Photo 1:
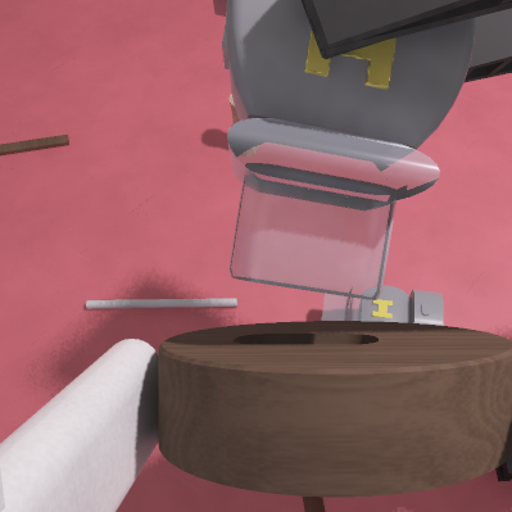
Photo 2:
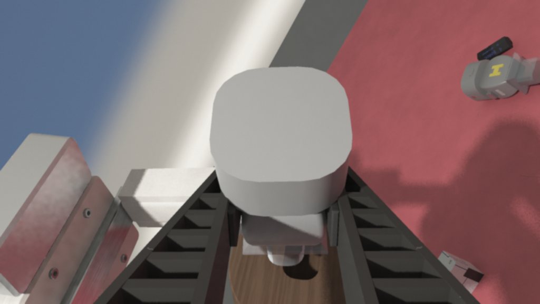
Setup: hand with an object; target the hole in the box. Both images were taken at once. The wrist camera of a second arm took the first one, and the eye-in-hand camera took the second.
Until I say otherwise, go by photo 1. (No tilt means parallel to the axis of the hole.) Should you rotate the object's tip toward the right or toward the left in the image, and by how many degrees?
Toward the right, 9°
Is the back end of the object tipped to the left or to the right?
right
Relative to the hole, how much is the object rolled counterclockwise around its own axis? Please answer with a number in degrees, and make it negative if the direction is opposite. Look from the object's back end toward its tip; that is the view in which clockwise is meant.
+9
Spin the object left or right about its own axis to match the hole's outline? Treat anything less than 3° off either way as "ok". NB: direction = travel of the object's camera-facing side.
Left
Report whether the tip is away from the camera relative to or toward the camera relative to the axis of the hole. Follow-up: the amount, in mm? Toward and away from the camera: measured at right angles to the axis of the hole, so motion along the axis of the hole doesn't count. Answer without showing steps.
Toward, 7.6 mm
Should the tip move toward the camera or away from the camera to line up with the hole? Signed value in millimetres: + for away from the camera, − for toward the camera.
+7.6
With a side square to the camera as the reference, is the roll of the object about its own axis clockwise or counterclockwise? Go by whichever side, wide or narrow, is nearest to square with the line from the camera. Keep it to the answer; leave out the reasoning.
Counterclockwise
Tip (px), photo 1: (304, 287)
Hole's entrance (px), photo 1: (306, 338)
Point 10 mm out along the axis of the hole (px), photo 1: (306, 286)
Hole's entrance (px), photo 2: (302, 251)
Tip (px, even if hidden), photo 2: (285, 236)
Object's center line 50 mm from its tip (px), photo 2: (282, 174)
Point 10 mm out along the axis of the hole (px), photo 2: (303, 238)
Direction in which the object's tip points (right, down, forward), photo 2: [0.05, 0.57, 0.82]
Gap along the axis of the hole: 10.0 mm
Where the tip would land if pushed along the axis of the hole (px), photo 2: (285, 249)
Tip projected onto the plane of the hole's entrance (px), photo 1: (304, 344)
